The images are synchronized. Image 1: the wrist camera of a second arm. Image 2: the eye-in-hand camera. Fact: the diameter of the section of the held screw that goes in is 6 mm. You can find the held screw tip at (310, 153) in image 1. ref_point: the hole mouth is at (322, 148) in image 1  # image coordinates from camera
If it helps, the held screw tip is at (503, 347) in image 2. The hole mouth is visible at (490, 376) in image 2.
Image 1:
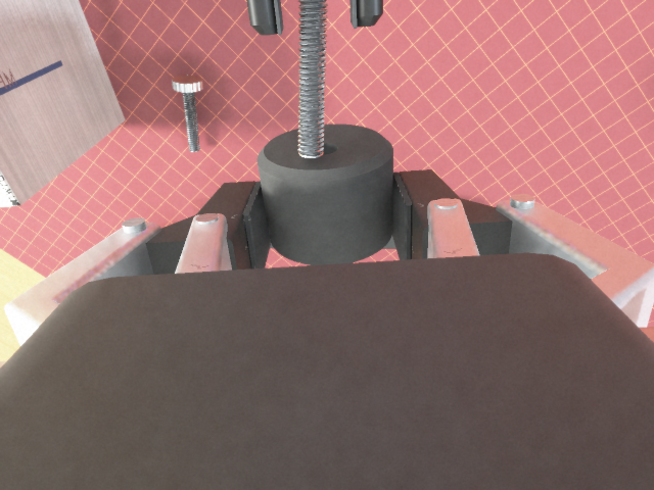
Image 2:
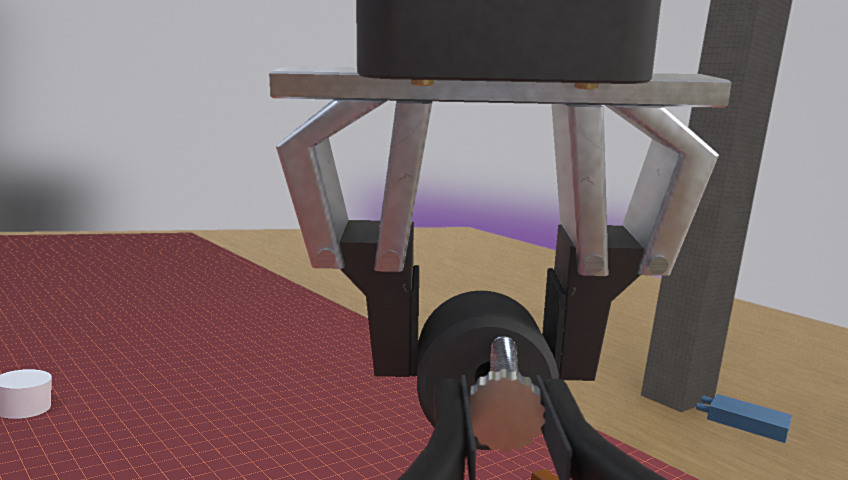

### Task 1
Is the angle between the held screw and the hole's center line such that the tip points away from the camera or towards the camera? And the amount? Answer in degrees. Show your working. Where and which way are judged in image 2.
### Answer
Tip at (503, 347)
30 mm back along its center line: (504, 400)
If it were straight, that would be at (521, 402)
The difference has a component of 6.4 px towards the camera
At about 4.92 px/mm, that's 6.4 / 4.92 = 1.3 mm
Its back end leans asin(1.3 / 30) = 2° that way, so its tip points away from the camera
Final answer: 2° away
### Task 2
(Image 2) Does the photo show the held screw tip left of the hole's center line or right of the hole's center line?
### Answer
right
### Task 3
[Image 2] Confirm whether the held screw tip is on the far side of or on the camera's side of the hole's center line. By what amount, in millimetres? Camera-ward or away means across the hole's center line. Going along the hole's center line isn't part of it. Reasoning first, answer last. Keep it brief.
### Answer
Image 2: tip at (503, 347), hole at (490, 376)
Image 1: tip at (310, 153), hole at (322, 148)
Let g be the gap along the axis, d the offset away from image 2's camera, and s the offset to the right in image 2
s ≈ 4.9 mm
In image 2 it looks -5.6 mm out along the axis: 0.39 g + 0.92 d - 0.03 s = -5.6
In image 1 it looks -0.9 mm out along the axis: 0.93 g + 0.35 d - 0.1 s = -0.9
Solving: g = 2.1 mm, d = -6.8 mm
Final answer: 6.8 mm to the camera's side
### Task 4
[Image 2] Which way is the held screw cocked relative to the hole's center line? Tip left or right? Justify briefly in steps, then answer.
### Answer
Tip at (503, 347)
30 mm back along its center line: (504, 400)
If it were straight, that would be at (521, 402)
The difference has a component of 15.8 px left
At about 5.27 px/mm, that's 15.8 / 5.27 = 3.0 mm
Its back end leans asin(3.0 / 30) = 6° that way, so its tip points right
Final answer: right
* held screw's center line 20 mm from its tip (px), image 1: (312, 62)
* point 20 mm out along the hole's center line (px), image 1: (315, 63)
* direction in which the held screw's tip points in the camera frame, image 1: [-0.03, 0.83, 0.56]
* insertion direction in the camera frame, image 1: [0.07, 0.83, 0.55]
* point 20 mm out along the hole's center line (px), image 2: (499, 413)
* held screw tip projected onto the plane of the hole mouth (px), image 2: (502, 344)
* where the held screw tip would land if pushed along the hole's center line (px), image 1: (311, 162)
